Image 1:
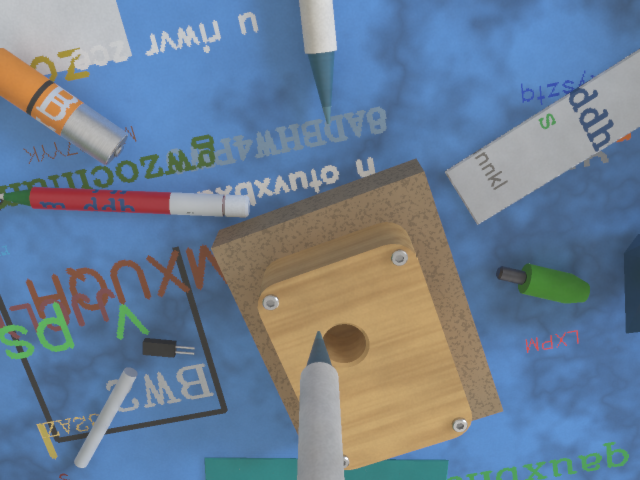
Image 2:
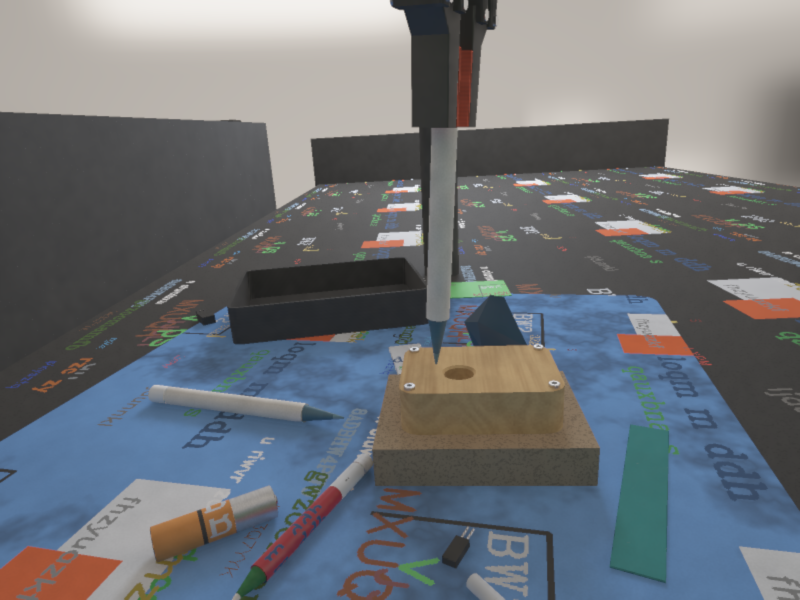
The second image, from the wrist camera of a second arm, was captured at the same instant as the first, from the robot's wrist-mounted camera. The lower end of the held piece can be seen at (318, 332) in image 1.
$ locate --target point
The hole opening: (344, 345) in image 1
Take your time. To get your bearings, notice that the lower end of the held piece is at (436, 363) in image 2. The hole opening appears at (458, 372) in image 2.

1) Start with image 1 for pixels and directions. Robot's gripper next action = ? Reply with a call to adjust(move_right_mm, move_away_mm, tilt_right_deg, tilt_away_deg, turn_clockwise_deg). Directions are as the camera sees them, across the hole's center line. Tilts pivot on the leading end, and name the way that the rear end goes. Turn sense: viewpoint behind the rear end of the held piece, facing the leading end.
adjust(8.3, 9.2, 0, -4, 0)
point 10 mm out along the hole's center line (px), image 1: (345, 360)
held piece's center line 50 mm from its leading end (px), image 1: (320, 436)
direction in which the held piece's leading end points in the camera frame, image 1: [-0.01, -0.41, 0.91]
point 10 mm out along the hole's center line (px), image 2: (458, 354)
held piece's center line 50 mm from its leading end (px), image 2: (439, 267)
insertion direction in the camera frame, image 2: [0.05, 0.95, 0.31]
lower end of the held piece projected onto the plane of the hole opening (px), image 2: (436, 376)
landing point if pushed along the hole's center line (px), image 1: (318, 322)
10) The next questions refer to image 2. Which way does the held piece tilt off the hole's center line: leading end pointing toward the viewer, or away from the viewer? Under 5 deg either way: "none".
none
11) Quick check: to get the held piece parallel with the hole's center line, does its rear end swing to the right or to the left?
left
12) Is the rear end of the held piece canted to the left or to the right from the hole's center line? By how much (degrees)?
right, 4 deg
